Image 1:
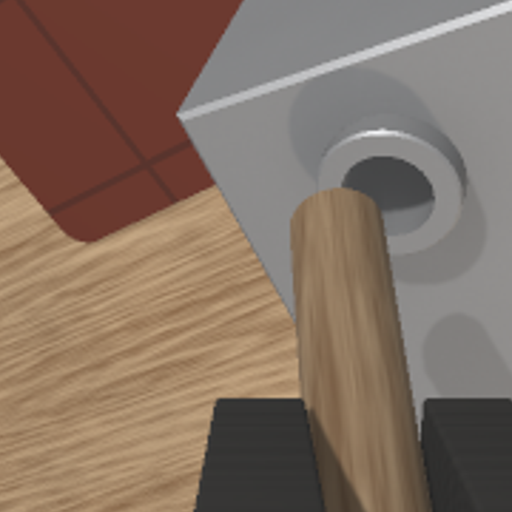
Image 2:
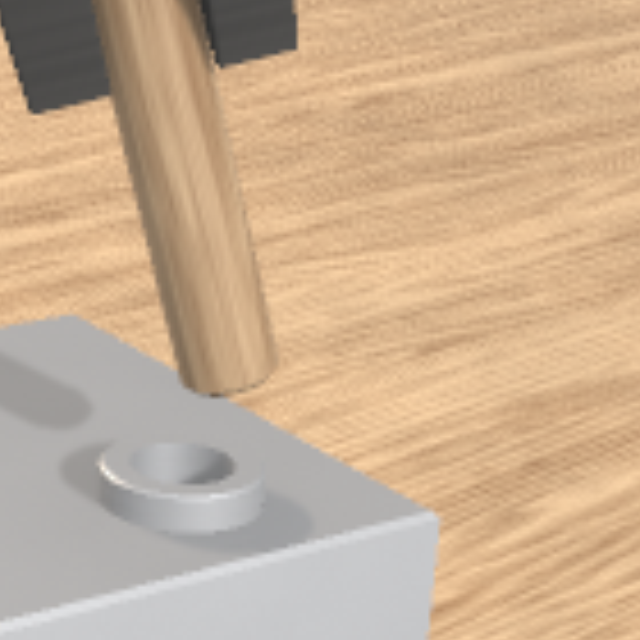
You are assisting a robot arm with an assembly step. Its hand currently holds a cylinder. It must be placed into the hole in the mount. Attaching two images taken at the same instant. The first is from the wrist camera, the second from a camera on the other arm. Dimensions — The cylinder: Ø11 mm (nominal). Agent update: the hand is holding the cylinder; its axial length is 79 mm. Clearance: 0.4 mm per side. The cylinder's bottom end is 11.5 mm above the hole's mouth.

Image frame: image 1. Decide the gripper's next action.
Swing the cylinder's back end 15° to the left and 5° further from the camera, pivoting on its tip. Shift the cylinder 4.8 mm to the right and 2.4 mm further from the camera. Then push it straight in.
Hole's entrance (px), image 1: [387, 196]
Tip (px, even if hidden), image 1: [336, 223]
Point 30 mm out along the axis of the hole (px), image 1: [335, 353]
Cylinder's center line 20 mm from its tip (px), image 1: [348, 333]
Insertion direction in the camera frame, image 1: [0.28, -0.66, 0.69]
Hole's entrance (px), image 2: [183, 463]
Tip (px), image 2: [231, 377]
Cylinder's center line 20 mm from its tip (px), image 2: [191, 205]
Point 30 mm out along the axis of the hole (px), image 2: [197, 200]
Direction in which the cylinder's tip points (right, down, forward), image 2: [0.17, 0.81, 0.56]
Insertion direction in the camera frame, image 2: [-0.09, 0.87, 0.49]
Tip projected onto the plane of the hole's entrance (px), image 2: [225, 475]
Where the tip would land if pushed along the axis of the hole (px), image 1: [355, 169]

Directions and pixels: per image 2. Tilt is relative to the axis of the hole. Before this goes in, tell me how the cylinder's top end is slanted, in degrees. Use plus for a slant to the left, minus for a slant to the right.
+15°
